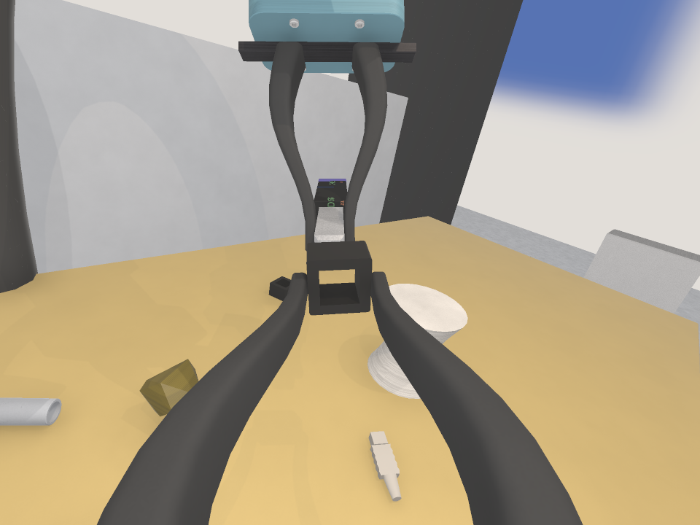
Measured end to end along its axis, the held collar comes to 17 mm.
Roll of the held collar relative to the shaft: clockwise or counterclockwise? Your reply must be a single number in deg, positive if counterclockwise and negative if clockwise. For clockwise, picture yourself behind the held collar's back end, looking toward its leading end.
0.0

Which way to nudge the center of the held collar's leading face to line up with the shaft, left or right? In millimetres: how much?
left, 3.7 mm

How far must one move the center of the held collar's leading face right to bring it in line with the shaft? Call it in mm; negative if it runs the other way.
-3.7

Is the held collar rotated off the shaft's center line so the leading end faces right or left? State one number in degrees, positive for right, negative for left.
-4.3

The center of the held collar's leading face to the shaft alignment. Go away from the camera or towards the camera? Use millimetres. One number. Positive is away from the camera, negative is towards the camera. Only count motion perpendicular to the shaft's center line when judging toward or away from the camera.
2.7

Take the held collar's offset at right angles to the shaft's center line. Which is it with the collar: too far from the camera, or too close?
Too close to the camera, 2.7 mm.

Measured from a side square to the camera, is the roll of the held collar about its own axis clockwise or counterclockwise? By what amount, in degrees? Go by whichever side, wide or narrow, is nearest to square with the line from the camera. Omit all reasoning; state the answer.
clockwise, 6.9 degrees

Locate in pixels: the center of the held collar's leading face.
[336, 267]

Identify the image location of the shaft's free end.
[329, 250]

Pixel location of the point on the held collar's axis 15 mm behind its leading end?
[339, 285]

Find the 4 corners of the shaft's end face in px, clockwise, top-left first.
[318, 240], [340, 240], [340, 260], [318, 260]

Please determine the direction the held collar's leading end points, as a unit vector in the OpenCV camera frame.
[-0.11, -0.46, 0.88]

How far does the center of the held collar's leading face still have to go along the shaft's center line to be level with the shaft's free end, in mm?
25.5 mm

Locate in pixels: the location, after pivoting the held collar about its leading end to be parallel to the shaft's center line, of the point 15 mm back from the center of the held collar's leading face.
[336, 283]

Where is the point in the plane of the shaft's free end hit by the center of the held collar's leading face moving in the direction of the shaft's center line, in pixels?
[336, 246]

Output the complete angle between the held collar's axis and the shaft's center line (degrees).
5.0 degrees
